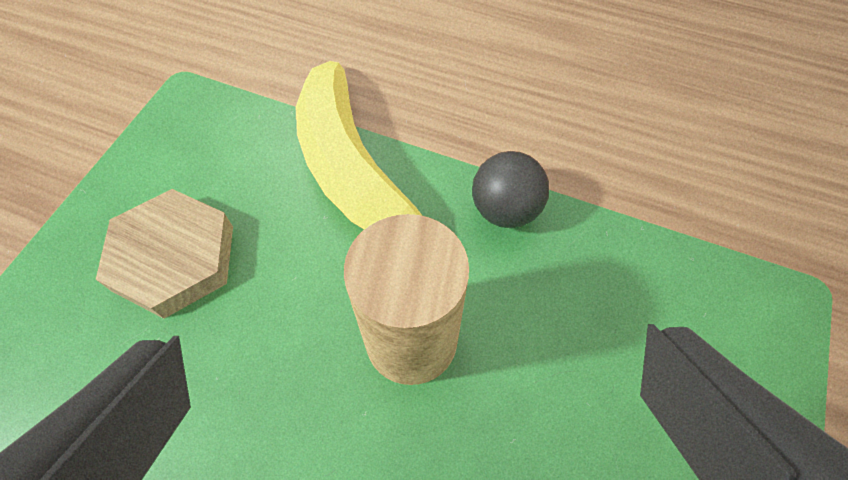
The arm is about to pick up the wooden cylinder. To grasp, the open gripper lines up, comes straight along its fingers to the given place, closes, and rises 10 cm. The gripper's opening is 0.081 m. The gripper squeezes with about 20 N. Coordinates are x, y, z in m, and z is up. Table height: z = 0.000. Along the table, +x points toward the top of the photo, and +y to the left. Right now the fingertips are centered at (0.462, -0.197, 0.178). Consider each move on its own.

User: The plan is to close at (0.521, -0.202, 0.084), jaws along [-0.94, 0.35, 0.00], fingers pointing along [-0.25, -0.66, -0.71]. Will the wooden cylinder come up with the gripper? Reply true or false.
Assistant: true

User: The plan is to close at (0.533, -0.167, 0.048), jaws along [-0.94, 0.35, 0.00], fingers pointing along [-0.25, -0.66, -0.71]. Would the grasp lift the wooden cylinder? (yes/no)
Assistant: no

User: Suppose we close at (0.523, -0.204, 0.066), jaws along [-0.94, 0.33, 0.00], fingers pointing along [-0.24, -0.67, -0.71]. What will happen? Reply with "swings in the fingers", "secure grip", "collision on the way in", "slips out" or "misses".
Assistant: secure grip
